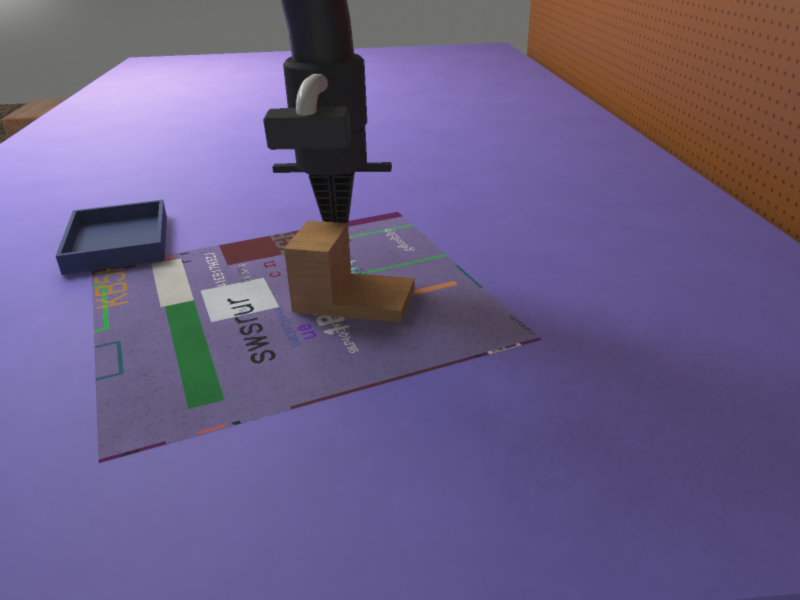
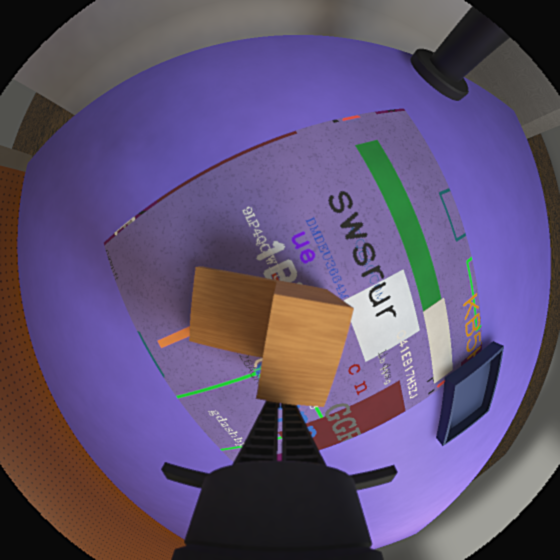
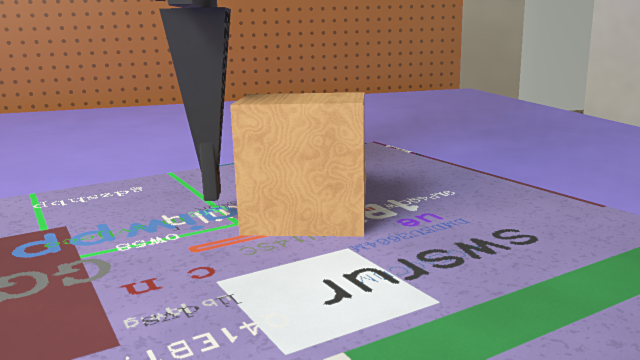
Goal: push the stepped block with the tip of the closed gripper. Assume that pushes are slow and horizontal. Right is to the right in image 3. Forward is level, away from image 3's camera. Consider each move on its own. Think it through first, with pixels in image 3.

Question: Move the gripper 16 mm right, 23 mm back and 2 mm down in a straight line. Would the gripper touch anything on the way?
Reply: Path of the gripper's tip: [212, 196] to [237, 213]
Height above the table: 13 mm to 11 mm
After 12 mm, a finger hits the stepped block at [231, 104].
Answer: Yes

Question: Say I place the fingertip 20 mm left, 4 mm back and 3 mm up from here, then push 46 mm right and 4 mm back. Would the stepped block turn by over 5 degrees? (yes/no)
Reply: Center of mass: [306, 167]
Path: [170, 194] to [262, 194]
Looking along the push, its line passes 14 mm right of the center of mass.
Pushing on the right turns it counterclockwise.
Answer: yes

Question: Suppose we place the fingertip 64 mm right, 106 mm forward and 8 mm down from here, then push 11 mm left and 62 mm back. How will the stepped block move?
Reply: Center of mass: [306, 167]
Path: [335, 159] to [318, 185]
Looking along the push, its line passes 2 mm right of the center of mass.
That leaves almost no lever to turn it.
Answer: It slides along with almost no turn.
